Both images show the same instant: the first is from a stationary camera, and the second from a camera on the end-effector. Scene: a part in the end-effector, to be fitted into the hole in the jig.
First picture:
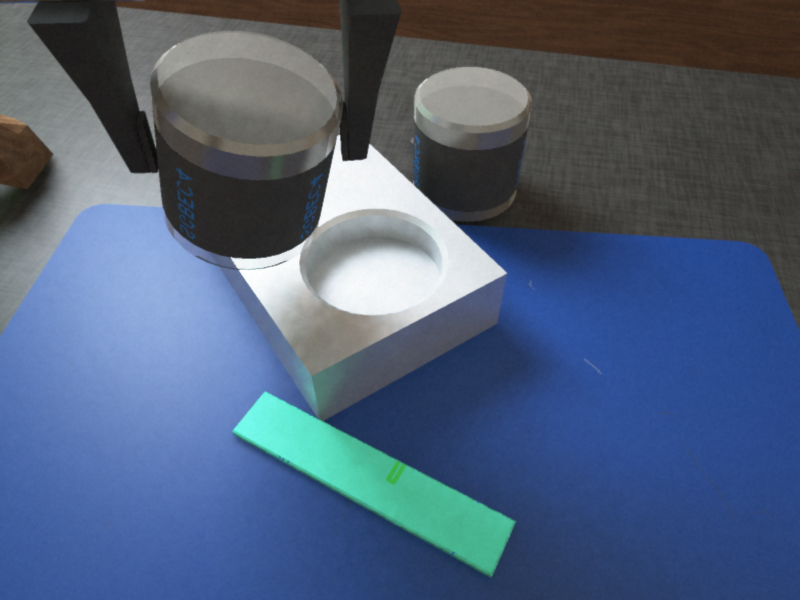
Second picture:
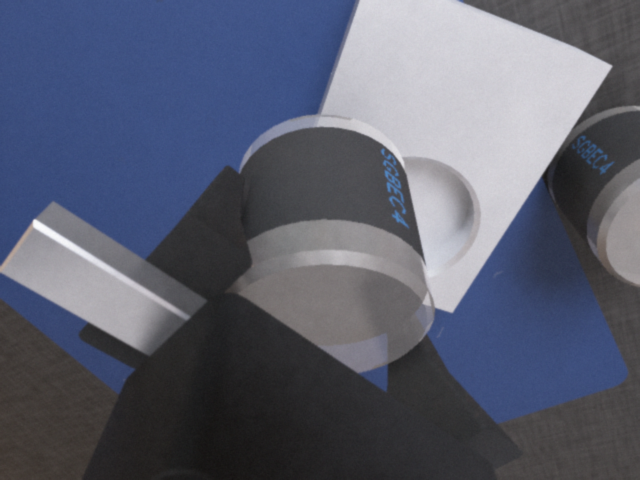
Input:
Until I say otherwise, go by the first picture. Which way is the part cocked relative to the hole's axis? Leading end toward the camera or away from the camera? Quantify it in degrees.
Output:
Away, 8 degrees
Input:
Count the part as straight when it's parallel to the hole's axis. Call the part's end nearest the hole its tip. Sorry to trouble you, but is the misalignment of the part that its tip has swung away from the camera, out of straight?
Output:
Yes
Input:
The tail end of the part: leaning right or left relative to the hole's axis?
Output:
Right
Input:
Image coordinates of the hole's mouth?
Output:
[373, 257]
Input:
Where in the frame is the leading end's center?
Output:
[243, 213]
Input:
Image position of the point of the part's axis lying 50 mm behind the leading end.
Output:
[250, 89]
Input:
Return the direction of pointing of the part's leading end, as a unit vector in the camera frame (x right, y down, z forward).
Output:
[-0.24, 0.55, 0.80]
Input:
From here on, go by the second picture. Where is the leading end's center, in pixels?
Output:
[322, 182]
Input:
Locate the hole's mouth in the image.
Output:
[406, 224]
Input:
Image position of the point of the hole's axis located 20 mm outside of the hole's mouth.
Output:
[411, 253]
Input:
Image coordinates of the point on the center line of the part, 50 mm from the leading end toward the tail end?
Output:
[325, 322]
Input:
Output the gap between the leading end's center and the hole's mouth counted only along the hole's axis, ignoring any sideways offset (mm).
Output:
27 mm
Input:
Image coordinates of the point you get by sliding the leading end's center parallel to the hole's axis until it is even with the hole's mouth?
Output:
[326, 148]
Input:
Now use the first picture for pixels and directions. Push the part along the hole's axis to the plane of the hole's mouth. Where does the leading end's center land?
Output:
[257, 269]
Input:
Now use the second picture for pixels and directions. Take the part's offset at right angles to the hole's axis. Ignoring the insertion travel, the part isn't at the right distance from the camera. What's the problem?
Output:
It's too close to the camera.
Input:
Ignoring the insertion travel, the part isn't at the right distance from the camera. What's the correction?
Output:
Move it farther from the camera.
